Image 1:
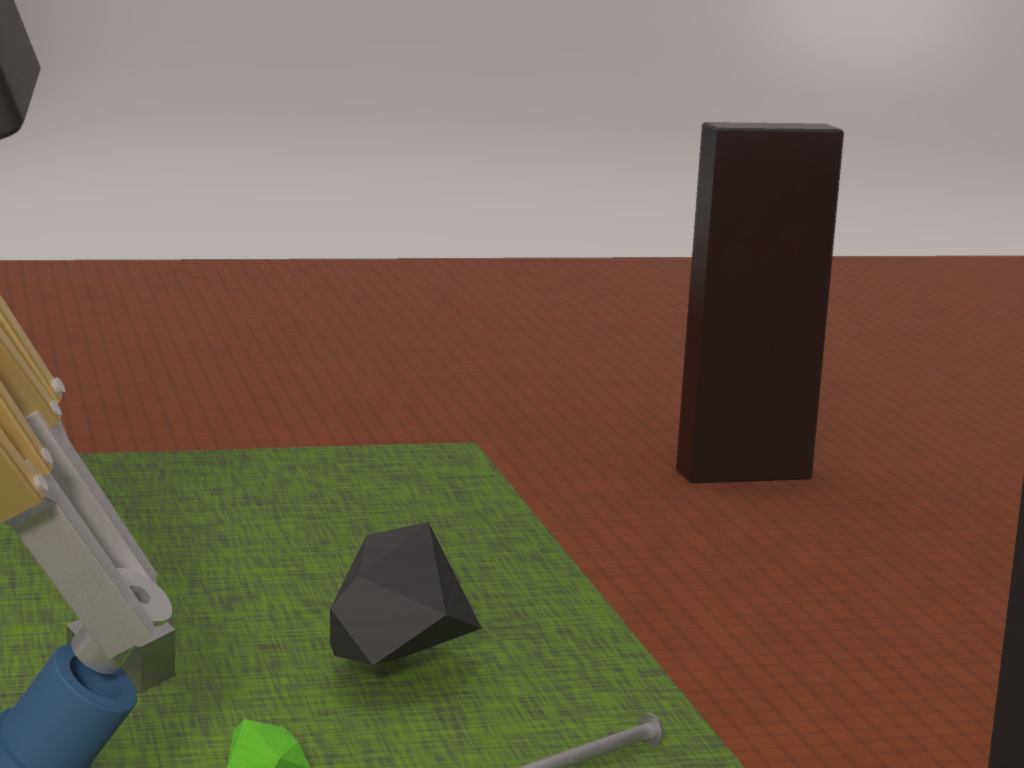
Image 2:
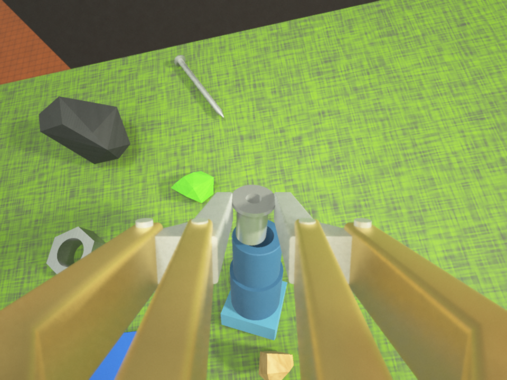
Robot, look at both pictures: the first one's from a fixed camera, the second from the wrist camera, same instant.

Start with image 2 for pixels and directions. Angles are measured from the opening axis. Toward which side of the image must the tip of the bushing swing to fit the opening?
Right

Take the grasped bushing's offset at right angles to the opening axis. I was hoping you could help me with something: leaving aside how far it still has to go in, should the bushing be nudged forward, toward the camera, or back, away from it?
back

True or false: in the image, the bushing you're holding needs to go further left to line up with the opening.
False
